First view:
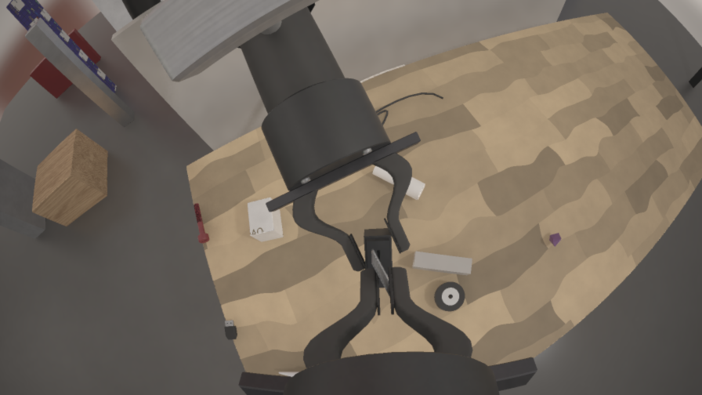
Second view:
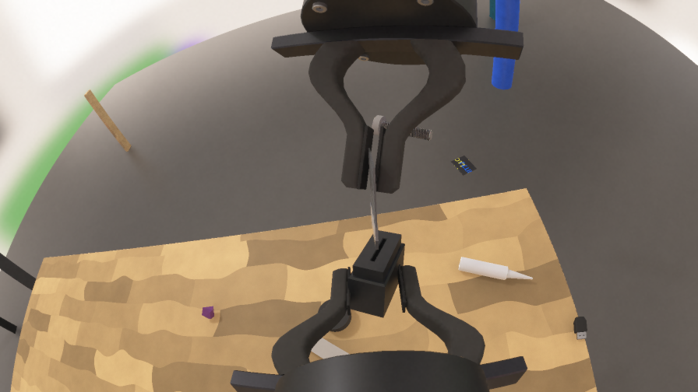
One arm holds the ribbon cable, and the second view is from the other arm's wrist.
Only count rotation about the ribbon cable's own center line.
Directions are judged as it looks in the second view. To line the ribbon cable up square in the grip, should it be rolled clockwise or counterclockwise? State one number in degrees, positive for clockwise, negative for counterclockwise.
25

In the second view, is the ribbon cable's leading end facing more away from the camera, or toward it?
away
